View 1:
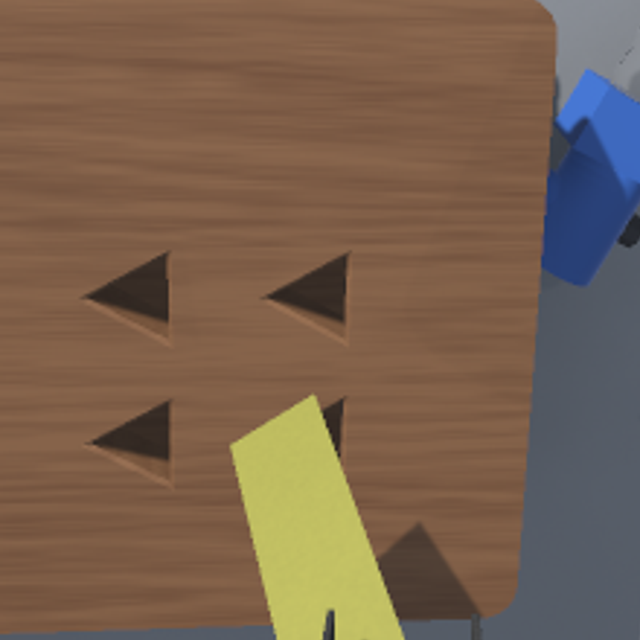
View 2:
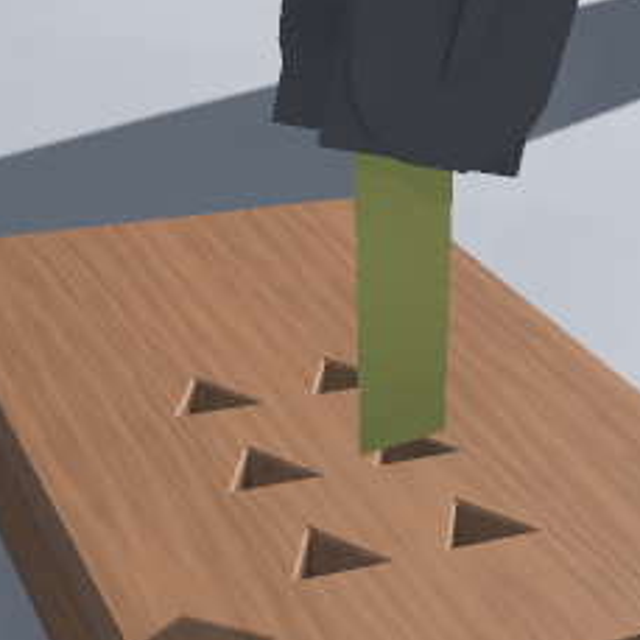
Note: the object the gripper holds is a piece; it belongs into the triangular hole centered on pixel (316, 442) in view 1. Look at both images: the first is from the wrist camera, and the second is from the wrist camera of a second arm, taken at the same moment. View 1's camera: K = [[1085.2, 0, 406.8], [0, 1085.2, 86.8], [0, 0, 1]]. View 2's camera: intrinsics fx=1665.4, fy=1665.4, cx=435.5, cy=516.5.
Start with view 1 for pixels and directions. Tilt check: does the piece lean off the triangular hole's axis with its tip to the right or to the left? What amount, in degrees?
13° left
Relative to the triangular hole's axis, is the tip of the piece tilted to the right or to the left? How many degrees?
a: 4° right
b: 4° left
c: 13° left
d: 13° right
c
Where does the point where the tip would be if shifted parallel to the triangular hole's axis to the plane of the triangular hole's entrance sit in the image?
(287, 377)
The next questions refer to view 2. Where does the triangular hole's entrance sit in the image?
(330, 555)
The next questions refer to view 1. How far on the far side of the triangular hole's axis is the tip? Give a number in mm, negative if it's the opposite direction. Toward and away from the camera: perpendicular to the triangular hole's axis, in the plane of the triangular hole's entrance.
-10
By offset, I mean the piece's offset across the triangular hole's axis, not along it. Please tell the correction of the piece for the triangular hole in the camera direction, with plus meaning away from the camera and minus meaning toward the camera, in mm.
+10 mm
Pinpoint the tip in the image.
(285, 437)
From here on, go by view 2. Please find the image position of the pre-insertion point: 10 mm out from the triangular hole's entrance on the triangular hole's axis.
(331, 484)
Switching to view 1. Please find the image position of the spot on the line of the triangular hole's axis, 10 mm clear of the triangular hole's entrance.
(317, 486)
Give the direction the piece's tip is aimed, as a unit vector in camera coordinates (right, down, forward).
[-0.30, -0.36, 0.88]
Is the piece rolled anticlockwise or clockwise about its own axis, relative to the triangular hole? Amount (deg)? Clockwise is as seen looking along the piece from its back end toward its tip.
0°
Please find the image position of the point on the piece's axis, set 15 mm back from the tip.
(314, 529)
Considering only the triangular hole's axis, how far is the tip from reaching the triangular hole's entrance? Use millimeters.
14 mm
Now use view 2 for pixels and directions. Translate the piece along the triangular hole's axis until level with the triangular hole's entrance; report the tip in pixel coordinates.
(387, 525)
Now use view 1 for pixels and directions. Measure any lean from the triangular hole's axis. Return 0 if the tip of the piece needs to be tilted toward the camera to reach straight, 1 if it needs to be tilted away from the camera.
1
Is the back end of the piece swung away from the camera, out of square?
Yes
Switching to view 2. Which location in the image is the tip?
(391, 426)
